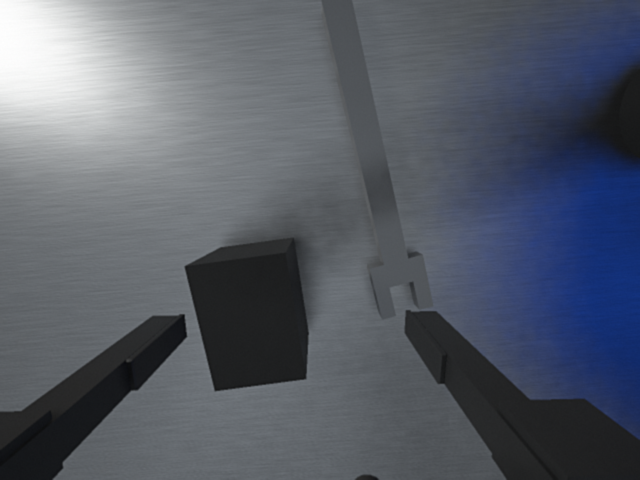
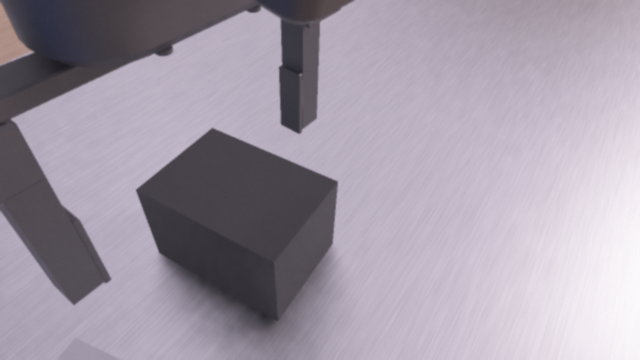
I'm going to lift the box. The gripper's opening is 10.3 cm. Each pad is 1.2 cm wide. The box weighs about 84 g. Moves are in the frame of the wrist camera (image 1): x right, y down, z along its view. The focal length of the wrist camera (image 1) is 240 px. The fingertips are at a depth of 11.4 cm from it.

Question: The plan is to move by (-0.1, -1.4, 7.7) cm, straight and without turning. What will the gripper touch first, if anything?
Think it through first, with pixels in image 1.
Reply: Path of the gripper's tip: (296, 323) to (304, 272)
Height above the table: 9.9 cm to 2.1 cm
After 4.2 cm, a finger hits the box at (220, 299).
Answer: The box

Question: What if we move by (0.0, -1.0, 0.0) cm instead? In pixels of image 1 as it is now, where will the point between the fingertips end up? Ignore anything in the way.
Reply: (296, 302)

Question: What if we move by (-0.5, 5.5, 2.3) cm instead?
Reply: (291, 405)
